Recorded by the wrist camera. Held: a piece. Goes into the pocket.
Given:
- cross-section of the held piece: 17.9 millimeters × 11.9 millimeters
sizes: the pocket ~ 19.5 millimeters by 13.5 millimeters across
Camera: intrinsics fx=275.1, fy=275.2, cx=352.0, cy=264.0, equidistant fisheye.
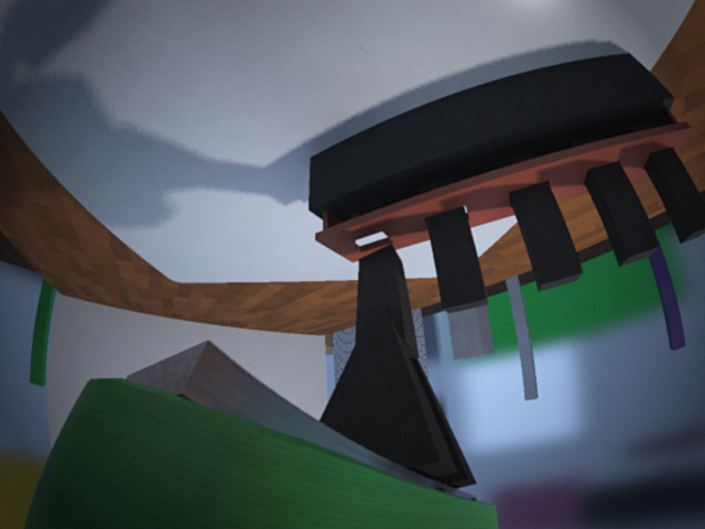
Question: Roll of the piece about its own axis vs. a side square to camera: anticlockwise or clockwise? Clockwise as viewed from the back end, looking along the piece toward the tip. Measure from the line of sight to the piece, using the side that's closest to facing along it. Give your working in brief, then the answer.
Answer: Across its tip, its midline runs from (364, 267) to (397, 252)
Square to the camera, that would run from (362, 261) to (399, 258)
So it's rolled about 24° anticlockwise
Answer: anticlockwise
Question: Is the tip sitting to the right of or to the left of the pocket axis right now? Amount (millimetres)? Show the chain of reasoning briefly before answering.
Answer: Tip at (380, 260), pocket at (370, 242)
Gap along the axis ≈ 9.4 mm
Pushed straight in, it lands at (378, 243)
Its miss has a component of 8.2 px to the right
Scale that way ≈ 2.0 px/mm
Offset = 8.2 / 2.0 = 4.1 mm
Answer: 4.1 mm right
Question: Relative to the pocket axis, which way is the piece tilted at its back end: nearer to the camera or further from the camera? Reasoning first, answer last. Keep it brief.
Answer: If it were straight, the piece would be seen about 67° from end-on
It's seen about 33° from end-on
Its back end leans 67 - 33 = 34° nearer to the camera, so its tip points further from the camera
Answer: nearer
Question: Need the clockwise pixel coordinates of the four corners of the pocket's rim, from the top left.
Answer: (346, 243), (382, 231), (393, 242), (360, 252)
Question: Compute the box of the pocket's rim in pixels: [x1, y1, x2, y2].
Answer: [346, 231, 393, 252]
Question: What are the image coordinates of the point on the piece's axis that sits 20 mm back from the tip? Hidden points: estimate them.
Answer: (382, 285)
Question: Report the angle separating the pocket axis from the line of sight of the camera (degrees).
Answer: 63
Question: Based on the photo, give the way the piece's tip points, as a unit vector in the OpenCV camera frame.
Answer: [0.04, -0.56, 0.83]
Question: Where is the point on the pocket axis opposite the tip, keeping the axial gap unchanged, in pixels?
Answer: (372, 260)
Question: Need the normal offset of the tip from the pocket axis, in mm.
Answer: 4.3
